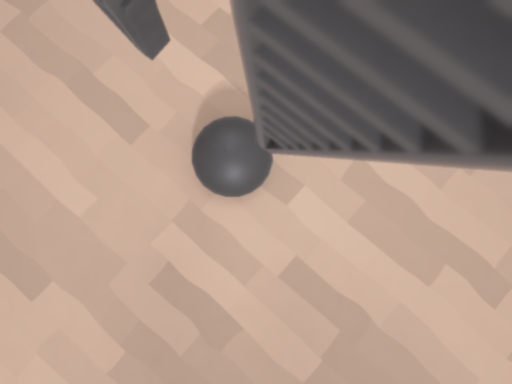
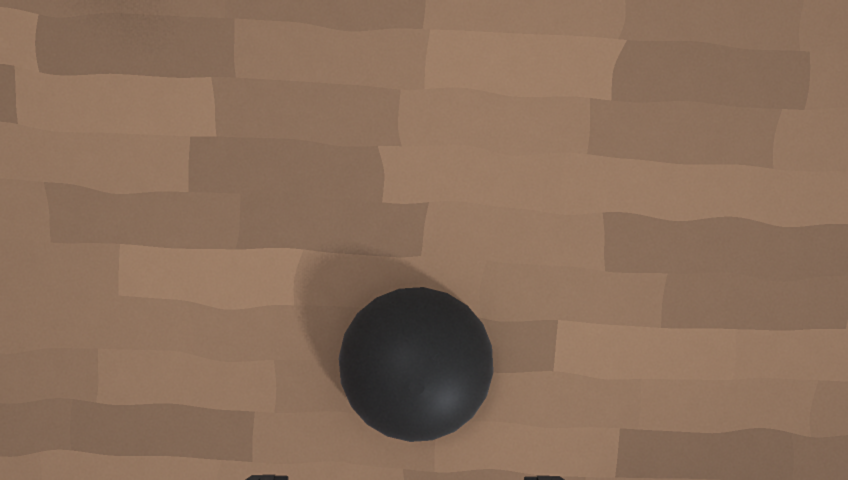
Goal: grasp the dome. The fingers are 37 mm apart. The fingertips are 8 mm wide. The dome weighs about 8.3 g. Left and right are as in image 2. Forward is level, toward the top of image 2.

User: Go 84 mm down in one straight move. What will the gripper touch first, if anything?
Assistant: The dome
